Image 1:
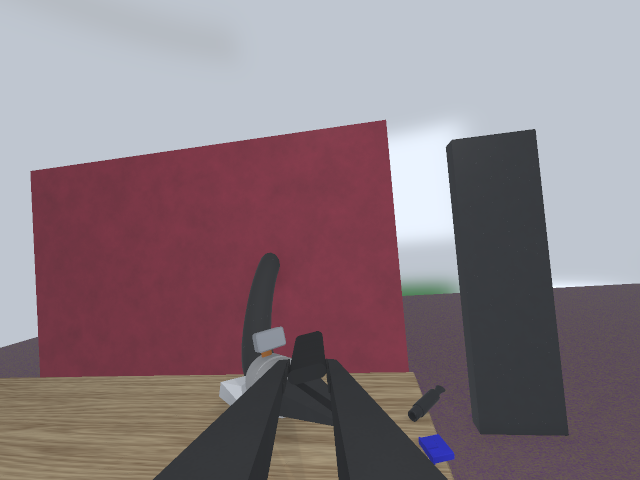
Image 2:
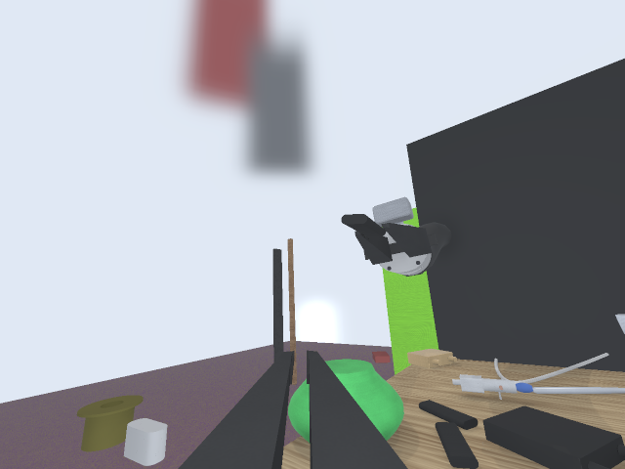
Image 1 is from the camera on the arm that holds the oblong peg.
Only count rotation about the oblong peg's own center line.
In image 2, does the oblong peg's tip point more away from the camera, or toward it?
Toward
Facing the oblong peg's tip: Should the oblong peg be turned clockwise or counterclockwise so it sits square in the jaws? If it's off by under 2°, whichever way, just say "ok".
Counterclockwise
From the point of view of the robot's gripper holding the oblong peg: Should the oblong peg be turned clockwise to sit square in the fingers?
Yes
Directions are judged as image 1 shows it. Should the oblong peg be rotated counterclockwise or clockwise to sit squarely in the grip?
Clockwise
